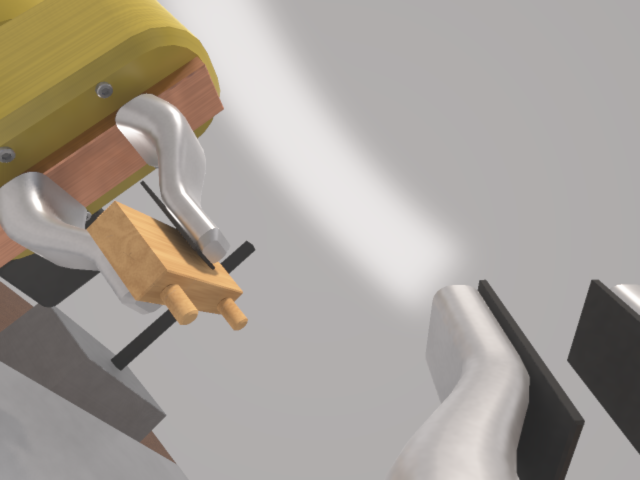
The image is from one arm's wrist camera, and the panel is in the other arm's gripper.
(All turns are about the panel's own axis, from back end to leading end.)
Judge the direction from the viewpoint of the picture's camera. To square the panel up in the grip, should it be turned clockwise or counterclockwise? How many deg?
clockwise, 14°
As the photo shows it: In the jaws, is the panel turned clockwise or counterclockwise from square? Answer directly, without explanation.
counterclockwise
